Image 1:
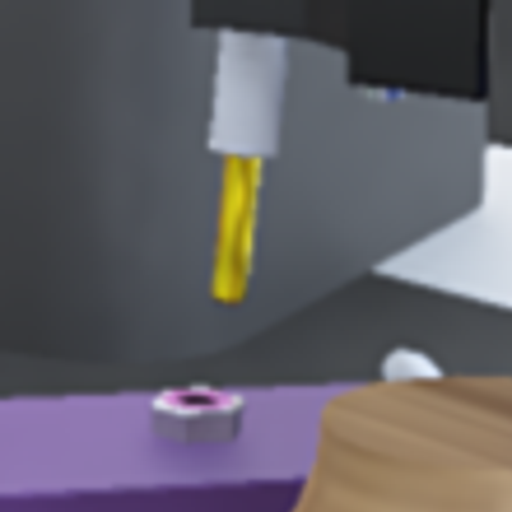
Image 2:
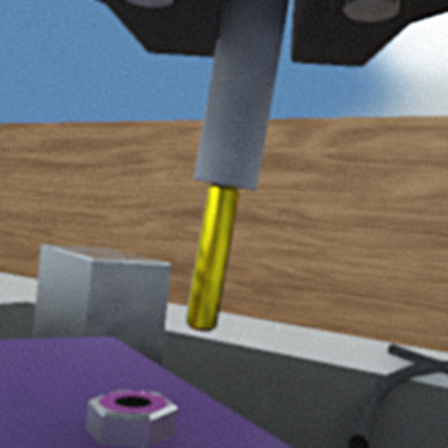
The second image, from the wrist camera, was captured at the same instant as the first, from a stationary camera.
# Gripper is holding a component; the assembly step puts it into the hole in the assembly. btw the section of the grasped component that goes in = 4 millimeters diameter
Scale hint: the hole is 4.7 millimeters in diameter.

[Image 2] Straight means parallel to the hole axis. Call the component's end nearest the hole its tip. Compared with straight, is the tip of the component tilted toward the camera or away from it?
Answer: The tip is tilted 3° away from the camera.
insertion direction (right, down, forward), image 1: [-0.05, 0.96, 0.27]
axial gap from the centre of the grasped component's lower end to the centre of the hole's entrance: 10.1 mm
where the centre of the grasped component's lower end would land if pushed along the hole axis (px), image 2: (192, 410)
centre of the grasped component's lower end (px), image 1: (227, 301)
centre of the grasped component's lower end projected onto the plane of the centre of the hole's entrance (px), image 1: (224, 385)
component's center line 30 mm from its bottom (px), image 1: (254, 47)
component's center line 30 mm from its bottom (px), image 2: (241, 87)

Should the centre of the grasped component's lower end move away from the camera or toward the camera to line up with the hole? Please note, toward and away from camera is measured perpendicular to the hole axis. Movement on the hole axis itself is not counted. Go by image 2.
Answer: away

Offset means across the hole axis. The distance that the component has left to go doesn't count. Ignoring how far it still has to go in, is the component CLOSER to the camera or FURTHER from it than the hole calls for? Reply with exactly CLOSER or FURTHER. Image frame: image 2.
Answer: CLOSER
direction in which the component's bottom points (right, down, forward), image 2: [-0.17, 0.98, 0.04]
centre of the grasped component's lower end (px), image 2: (200, 328)
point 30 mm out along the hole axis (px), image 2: (156, 164)
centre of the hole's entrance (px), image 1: (198, 400)

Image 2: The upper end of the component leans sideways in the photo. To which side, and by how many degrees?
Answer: Right, 4°
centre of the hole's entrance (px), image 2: (133, 402)
